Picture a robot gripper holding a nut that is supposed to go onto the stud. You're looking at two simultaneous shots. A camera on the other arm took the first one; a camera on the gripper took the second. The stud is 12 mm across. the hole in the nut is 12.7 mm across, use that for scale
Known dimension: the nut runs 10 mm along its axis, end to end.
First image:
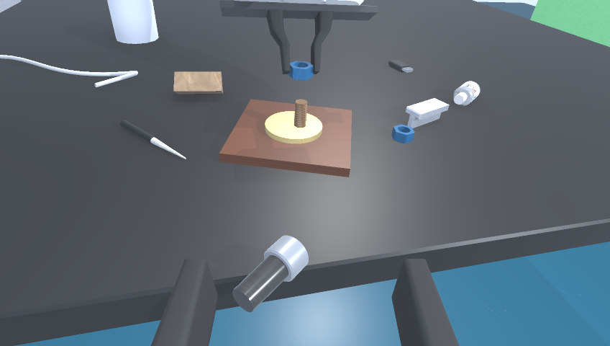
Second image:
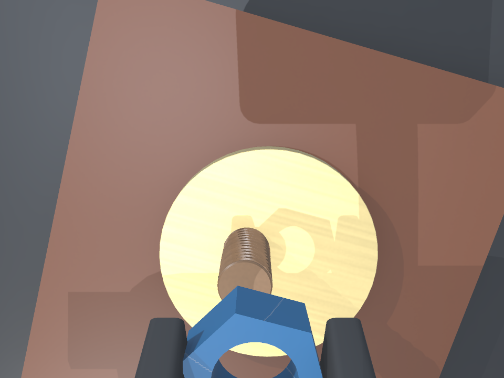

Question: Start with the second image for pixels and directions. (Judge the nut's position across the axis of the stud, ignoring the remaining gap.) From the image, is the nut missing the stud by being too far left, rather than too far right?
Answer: No
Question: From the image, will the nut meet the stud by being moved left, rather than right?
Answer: Yes
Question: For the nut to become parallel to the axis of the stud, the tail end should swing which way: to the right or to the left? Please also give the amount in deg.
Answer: 0°
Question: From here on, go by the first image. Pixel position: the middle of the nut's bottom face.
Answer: x=300, y=76
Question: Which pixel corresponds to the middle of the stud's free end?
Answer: x=301, y=101
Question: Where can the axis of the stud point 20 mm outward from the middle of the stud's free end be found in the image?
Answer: x=302, y=80
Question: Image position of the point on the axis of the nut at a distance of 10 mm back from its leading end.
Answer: x=301, y=65
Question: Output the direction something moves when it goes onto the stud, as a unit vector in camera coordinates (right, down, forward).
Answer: [-0.06, 0.81, 0.59]
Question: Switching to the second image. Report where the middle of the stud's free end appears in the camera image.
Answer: x=244, y=287
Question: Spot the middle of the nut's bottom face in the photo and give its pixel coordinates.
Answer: x=254, y=346
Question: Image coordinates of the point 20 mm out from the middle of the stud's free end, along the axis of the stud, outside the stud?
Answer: x=242, y=333
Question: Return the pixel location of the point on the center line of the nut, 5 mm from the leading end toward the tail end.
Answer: x=254, y=363
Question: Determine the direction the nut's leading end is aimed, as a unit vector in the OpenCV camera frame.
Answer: [0.00, -0.22, 0.98]
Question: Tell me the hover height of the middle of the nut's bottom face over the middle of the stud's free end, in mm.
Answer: 24
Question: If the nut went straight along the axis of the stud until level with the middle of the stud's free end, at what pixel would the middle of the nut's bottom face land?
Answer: x=255, y=287
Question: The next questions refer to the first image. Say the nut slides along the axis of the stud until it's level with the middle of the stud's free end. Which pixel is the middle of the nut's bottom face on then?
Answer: x=299, y=101
